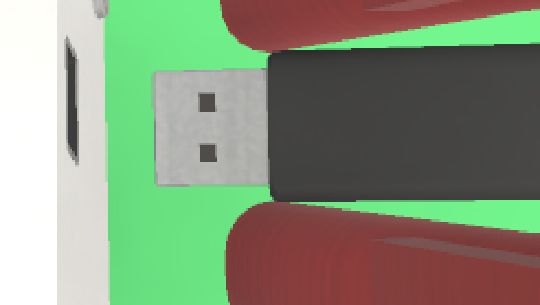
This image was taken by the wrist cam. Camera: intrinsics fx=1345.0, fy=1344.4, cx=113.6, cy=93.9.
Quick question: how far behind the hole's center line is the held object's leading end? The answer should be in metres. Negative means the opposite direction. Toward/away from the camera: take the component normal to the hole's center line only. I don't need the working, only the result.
-0.006
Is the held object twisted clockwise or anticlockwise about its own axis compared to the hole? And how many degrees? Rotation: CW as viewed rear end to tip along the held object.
Anticlockwise, 23 degrees
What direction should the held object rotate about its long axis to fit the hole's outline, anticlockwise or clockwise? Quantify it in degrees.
Clockwise, 23 degrees
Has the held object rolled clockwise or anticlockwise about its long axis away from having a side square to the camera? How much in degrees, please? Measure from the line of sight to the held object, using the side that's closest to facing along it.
0 degrees
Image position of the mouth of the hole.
(71, 100)
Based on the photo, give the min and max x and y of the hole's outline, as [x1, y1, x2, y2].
[66, 42, 76, 158]
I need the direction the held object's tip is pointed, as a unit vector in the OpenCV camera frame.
[-0.98, 0.02, 0.19]
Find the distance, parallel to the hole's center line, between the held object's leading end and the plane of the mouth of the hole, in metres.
0.010 m
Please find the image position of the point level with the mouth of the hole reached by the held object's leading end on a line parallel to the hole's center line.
(63, 137)
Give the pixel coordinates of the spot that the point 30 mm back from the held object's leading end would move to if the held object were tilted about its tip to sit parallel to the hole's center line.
(446, 101)
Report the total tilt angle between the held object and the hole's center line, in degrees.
4 degrees
